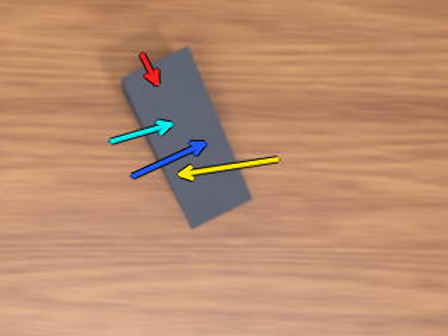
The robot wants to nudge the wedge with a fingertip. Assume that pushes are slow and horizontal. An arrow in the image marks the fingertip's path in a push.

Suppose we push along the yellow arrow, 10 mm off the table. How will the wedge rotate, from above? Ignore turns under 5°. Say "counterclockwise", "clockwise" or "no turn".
clockwise
